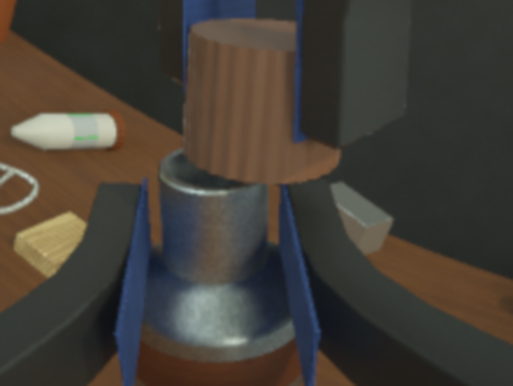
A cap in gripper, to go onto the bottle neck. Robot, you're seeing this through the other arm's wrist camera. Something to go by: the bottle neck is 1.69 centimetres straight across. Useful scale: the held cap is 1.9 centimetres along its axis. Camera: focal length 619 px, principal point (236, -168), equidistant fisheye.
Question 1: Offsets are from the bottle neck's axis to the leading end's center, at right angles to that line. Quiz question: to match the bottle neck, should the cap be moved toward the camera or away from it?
Toward it
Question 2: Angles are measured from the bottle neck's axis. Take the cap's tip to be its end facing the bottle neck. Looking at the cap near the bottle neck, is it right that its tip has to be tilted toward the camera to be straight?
No
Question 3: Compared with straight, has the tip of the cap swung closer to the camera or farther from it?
closer
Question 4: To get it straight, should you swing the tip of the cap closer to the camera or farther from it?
farther
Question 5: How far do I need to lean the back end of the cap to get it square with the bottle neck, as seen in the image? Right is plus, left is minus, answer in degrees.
-4°
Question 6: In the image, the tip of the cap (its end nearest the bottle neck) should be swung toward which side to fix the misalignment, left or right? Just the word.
right
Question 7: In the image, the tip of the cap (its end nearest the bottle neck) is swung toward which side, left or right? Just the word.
left
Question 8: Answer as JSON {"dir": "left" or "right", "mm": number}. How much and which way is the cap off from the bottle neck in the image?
{"dir": "right", "mm": 7.3}
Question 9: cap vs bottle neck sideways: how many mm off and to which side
7.3 mm, right
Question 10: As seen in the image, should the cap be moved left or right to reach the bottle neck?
Left
